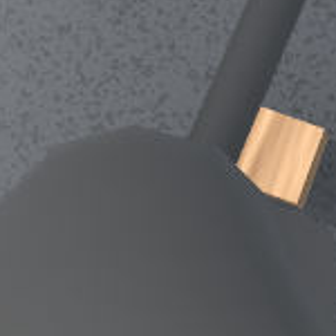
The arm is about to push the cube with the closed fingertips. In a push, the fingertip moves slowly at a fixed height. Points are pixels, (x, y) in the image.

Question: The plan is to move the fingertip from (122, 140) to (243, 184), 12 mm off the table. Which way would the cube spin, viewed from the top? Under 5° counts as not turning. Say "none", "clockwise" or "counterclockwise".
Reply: counterclockwise

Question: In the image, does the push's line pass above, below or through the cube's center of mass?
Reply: Below it

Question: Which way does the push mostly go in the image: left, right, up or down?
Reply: right
